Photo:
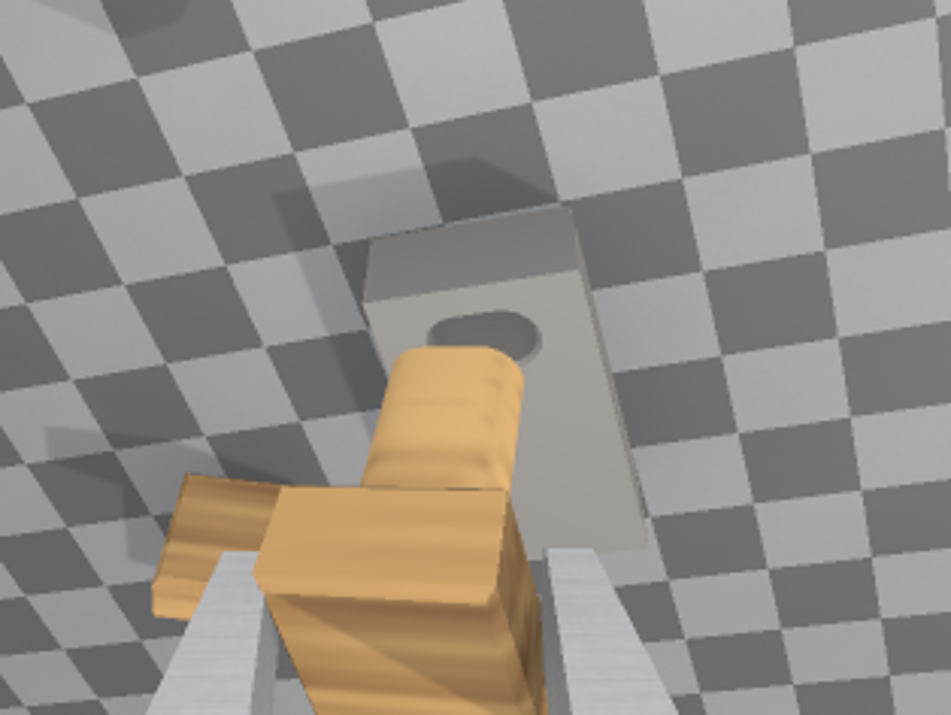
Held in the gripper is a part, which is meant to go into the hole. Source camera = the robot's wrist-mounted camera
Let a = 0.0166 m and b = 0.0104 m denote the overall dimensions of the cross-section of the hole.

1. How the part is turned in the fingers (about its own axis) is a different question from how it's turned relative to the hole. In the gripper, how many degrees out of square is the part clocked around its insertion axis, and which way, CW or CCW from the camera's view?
13.4° CCW

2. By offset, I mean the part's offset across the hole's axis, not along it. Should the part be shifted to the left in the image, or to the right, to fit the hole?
It should be shifted to the right.

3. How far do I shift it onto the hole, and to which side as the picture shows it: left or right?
3 mm to the right

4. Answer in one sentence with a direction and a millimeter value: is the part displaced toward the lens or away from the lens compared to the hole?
It is displaced 22 mm toward the lens.

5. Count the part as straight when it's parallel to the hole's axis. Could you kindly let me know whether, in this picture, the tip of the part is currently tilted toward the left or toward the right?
The tip is tilted toward the right.

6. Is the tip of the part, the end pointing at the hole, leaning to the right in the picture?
Yes

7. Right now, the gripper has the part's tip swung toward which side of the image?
Right
